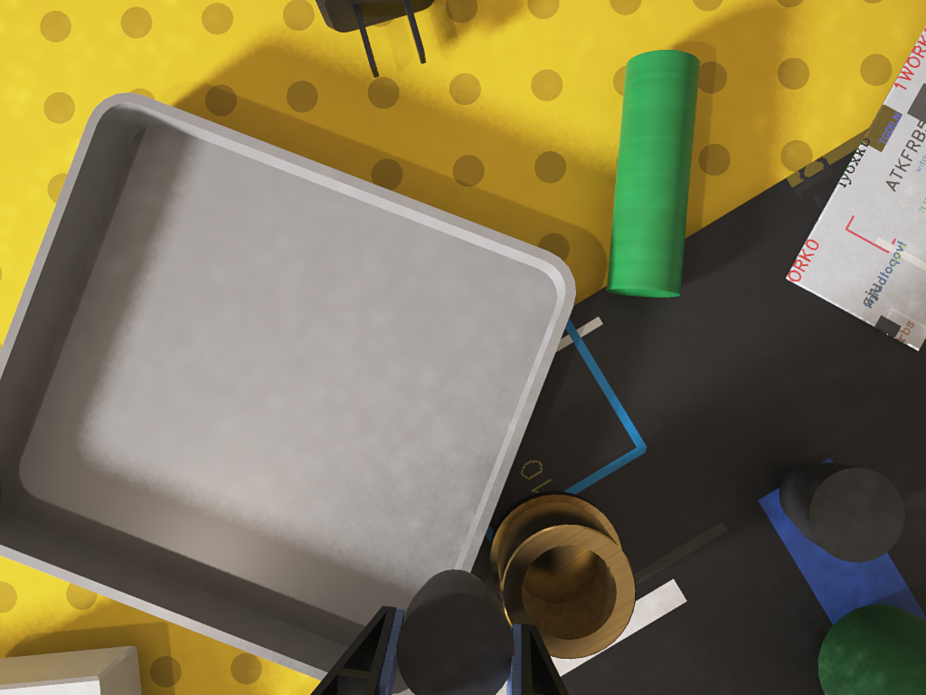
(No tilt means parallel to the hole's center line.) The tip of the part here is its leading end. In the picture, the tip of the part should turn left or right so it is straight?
right

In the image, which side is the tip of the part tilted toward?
Left

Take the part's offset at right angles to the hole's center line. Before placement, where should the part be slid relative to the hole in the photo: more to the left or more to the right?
It should be slid more to the right.
